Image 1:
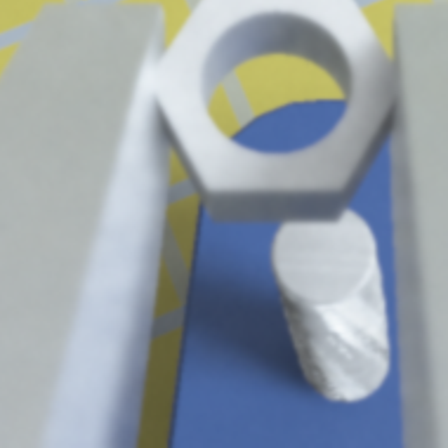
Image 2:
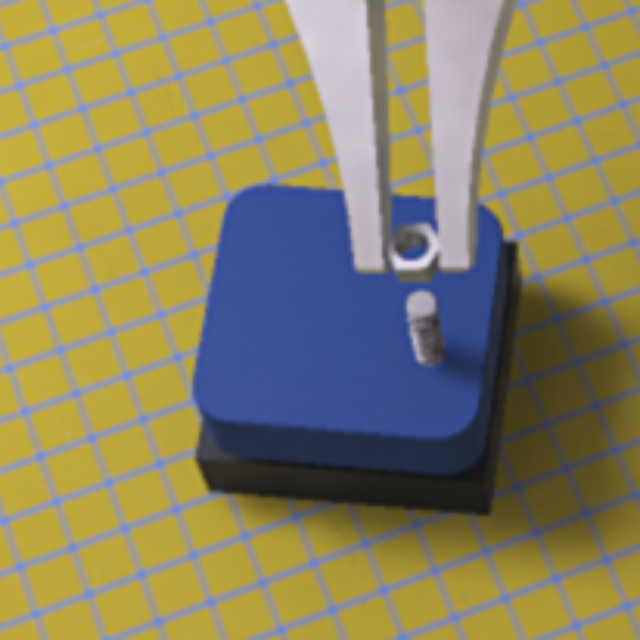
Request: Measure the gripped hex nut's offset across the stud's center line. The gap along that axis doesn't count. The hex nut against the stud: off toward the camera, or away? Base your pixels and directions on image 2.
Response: toward the camera
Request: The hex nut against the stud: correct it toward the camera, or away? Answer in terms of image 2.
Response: away
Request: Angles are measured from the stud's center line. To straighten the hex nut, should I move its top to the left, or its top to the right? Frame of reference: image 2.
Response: Top to the right
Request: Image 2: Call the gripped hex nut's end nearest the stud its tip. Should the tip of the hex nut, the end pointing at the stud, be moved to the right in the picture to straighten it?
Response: No
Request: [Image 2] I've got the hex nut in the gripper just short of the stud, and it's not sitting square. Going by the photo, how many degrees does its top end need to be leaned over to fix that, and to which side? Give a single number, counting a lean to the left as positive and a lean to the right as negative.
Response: -4°
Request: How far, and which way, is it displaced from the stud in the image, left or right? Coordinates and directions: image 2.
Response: 1 mm right
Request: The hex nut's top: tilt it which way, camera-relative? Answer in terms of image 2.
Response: Toward the camera.
